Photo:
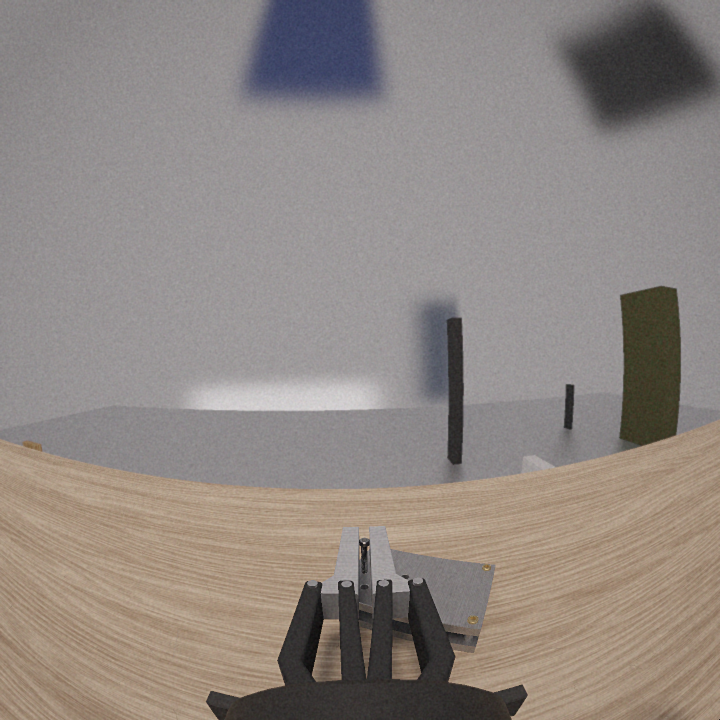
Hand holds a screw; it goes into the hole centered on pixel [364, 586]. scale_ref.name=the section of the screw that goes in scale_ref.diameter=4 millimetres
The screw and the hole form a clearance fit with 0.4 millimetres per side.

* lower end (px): [364, 572]
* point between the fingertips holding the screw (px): [364, 538]
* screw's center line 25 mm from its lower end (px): [364, 541]
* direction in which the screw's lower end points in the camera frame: [0.01, 1.00, 0.01]
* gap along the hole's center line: 0.17 cm
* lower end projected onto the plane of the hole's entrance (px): [364, 574]
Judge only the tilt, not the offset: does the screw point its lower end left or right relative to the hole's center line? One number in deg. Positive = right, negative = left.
-1
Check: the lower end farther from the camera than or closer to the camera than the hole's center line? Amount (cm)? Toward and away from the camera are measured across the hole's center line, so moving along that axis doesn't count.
farther, 1.24 cm
